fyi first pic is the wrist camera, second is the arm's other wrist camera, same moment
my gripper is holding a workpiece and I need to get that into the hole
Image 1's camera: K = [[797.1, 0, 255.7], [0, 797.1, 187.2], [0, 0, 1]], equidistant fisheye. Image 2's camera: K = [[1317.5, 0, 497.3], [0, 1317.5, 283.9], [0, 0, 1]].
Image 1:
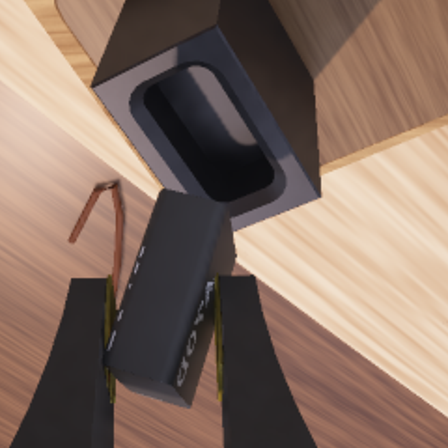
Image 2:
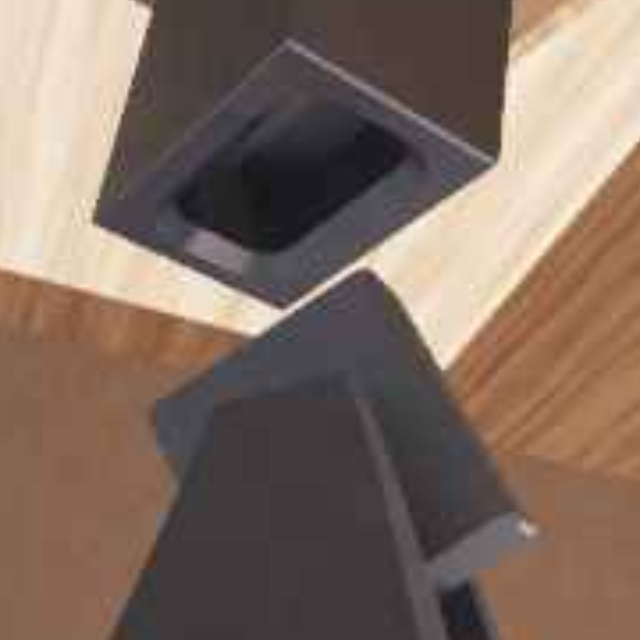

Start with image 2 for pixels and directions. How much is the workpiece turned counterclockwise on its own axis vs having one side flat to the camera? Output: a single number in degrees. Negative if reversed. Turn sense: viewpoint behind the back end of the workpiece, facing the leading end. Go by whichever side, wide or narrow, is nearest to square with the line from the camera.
14
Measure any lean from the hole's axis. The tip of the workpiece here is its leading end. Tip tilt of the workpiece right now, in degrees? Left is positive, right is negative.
+32°
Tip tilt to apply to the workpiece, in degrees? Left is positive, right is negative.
-32°
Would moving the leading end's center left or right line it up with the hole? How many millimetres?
left, 2 mm
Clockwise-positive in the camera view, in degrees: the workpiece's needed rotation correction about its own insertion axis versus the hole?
-31°
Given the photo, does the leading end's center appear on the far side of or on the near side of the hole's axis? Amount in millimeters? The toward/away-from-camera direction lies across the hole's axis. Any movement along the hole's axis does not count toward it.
near side, 1 mm
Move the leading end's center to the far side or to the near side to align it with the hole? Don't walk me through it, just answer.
far side
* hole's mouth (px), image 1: [209, 144]
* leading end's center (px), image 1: [201, 226]
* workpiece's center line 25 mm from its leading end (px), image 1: [149, 386]
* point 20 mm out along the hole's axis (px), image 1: [199, 222]
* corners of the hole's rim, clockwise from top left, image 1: [133, 99], [203, 65], [281, 188], [215, 214]
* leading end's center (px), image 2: [275, 356]
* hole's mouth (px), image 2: [284, 197]
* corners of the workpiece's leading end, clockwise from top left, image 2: [137, 414], [365, 263], [404, 301], [193, 442]
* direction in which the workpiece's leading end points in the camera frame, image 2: [-0.48, -0.76, 0.44]
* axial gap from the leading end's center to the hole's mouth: 18 mm
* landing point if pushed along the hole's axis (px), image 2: [305, 193]
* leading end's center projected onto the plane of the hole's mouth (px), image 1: [209, 156]
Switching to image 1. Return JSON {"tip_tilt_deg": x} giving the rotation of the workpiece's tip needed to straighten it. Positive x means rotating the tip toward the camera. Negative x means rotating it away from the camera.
{"tip_tilt_deg": -31}
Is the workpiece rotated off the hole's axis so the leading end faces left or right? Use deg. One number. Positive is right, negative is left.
10
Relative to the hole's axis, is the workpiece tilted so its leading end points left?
no
